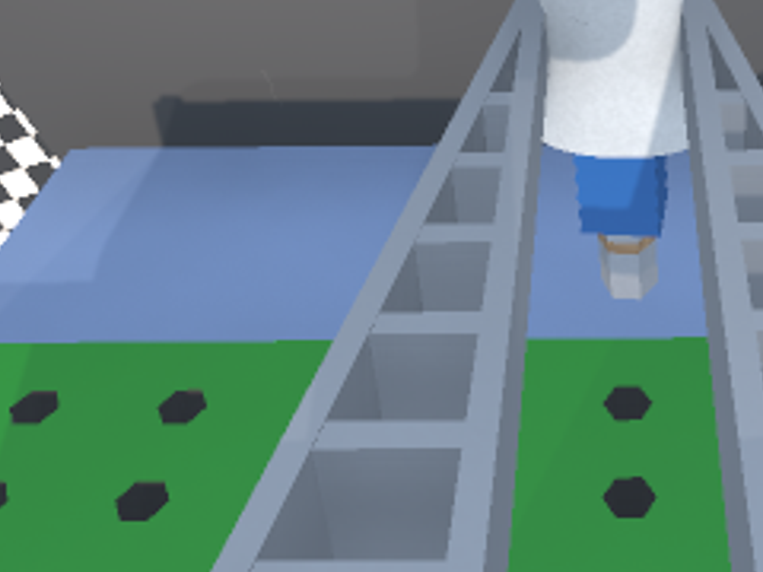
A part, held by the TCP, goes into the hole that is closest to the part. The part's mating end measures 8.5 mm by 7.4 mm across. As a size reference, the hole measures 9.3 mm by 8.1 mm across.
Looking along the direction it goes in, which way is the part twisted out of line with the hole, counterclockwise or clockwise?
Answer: It's twisted 8.8° clockwise out of line.
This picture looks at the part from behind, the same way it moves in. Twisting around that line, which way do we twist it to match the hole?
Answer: Counterclockwise.
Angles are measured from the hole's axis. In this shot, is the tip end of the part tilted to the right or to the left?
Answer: It's tilted to the right.
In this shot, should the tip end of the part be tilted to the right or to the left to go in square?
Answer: It should be tilted to the left.
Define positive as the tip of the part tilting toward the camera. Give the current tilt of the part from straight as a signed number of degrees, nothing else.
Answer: -1.5
